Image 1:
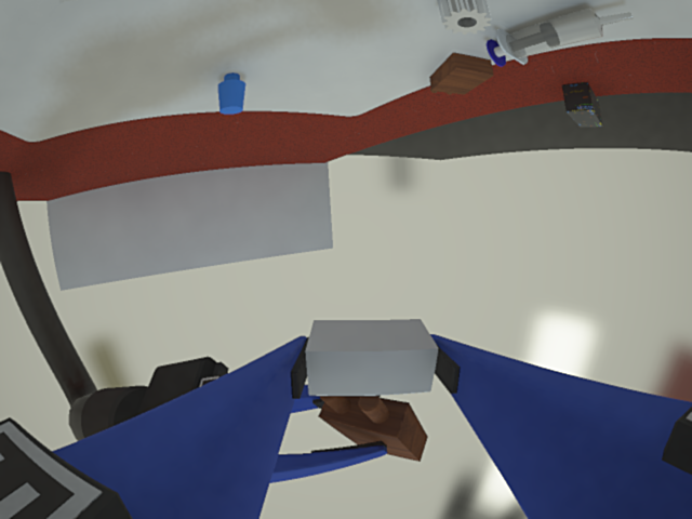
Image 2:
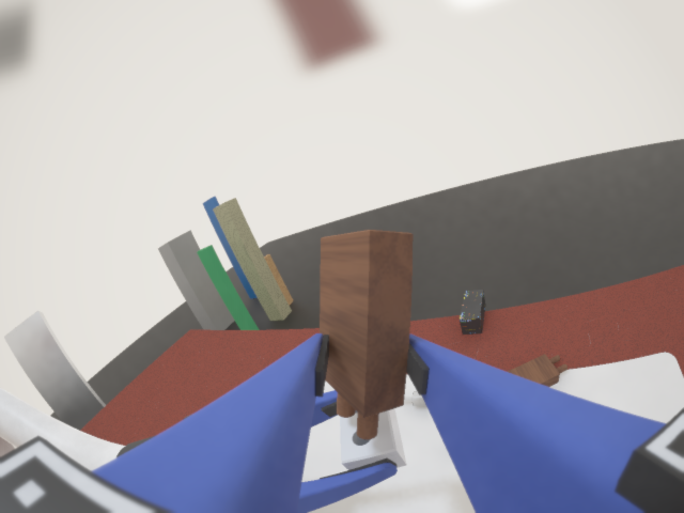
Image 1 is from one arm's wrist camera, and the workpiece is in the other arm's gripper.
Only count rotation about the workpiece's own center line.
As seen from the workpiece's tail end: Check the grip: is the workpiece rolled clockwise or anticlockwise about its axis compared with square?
anticlockwise
